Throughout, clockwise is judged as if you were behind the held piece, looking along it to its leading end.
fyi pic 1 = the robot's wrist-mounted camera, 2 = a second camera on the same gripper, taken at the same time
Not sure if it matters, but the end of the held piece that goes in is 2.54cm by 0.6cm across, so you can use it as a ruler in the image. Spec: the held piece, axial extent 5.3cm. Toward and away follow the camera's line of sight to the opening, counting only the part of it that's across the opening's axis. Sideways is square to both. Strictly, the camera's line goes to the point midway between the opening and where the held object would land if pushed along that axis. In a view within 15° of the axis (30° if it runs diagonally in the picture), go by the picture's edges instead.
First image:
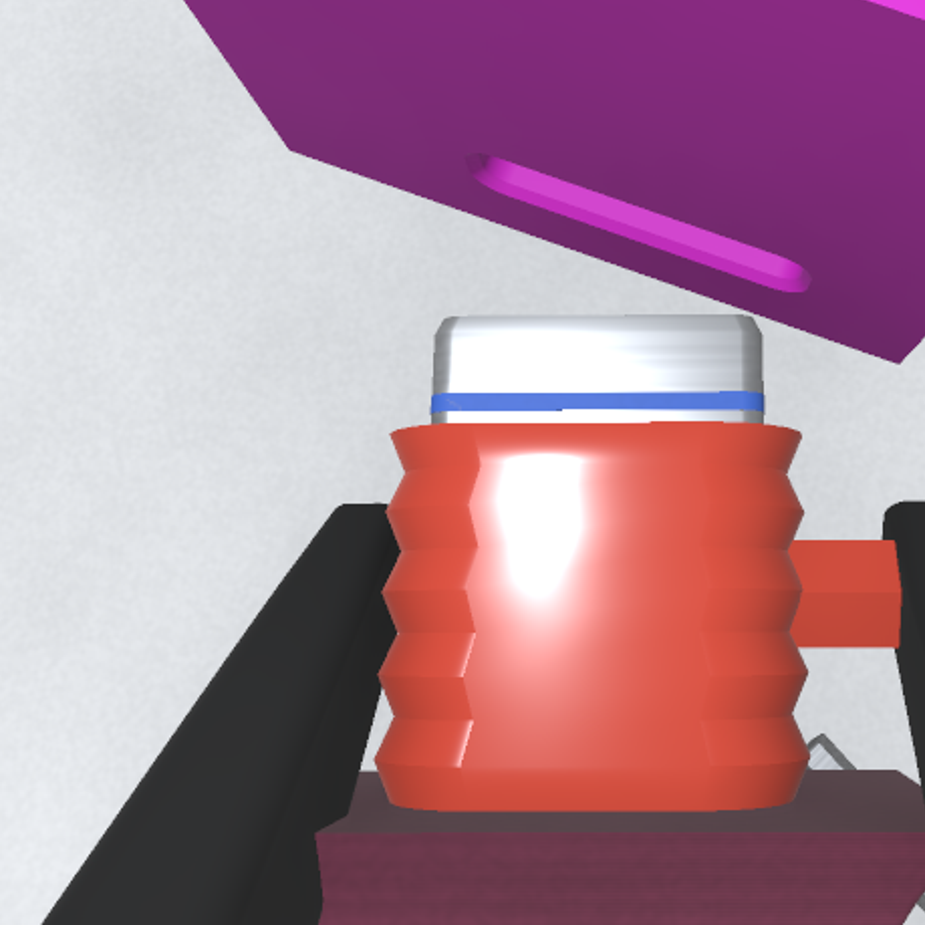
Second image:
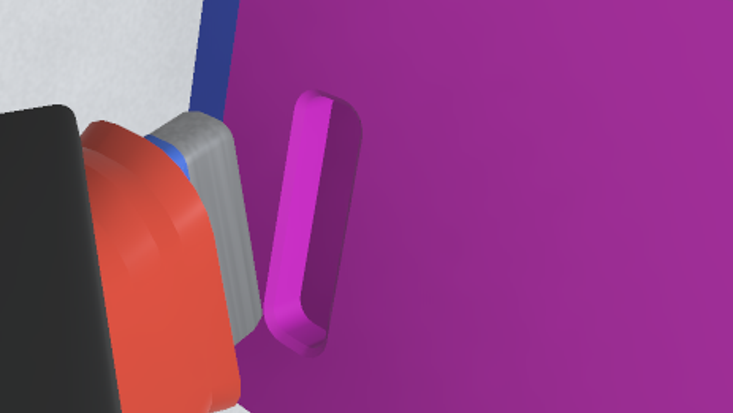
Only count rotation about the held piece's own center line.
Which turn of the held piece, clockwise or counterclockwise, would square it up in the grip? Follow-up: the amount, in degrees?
0°
